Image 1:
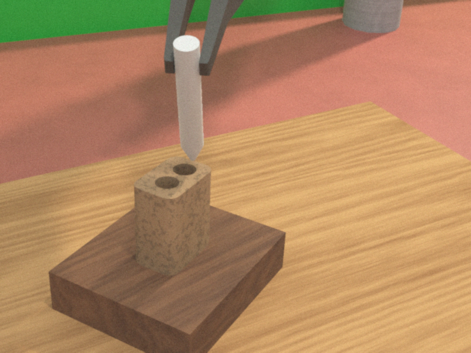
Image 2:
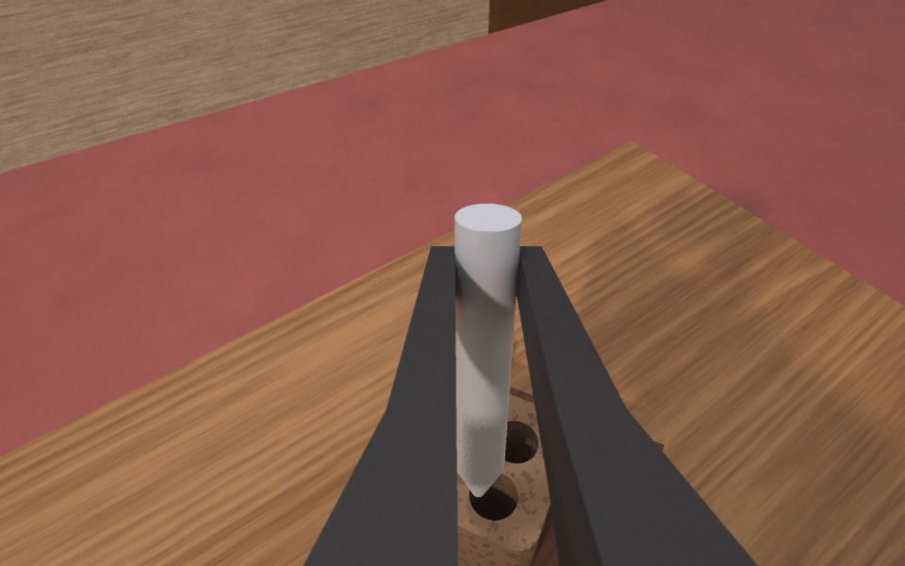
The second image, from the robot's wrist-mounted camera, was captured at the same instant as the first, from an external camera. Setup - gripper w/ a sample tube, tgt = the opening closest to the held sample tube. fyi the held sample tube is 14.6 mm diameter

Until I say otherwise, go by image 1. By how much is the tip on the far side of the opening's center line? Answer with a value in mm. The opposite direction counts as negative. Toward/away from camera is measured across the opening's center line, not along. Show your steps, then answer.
Image 1: tip at (192, 158), opening at (184, 169)
Image 2: tip at (478, 492), opening at (493, 495)
Let g be the gap along the axis, d the offset away from image 1's camera, and s the offset to the right in image 1
s ≈ 5.2 mm
In image 1 it looks 6.8 mm out along the axis: 0.87 g + 0.5 d = 6.8
In image 2 it looks 0.3 mm out along the axis: 0.36 g - 0.89 d - 0.27 s = 0.3
Solving: g = 7.2 mm, d = 1.0 mm
Final answer: 1.0
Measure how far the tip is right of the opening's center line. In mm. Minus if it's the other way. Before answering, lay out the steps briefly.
Tip at (192, 158), opening at (184, 169)
Gap along the axis ≈ 7.3 mm
Pushed straight in, it lands at (192, 168)
Its miss has a component of 8.1 px right
Scale that way ≈ 1.56 px/mm
Offset = 8.1 / 1.56 = 5.2 mm
Final answer: 5.2
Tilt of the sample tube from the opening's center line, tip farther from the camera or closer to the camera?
Farther
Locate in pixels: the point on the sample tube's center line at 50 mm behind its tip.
(189, 99)
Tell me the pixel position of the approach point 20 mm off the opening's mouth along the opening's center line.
(184, 141)
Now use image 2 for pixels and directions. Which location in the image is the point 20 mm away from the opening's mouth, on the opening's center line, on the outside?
(496, 468)
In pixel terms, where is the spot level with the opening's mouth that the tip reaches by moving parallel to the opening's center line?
(477, 501)
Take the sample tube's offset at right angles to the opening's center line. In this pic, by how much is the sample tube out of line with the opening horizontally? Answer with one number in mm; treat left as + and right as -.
+4.8 mm
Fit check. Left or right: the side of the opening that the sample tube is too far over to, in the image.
Left
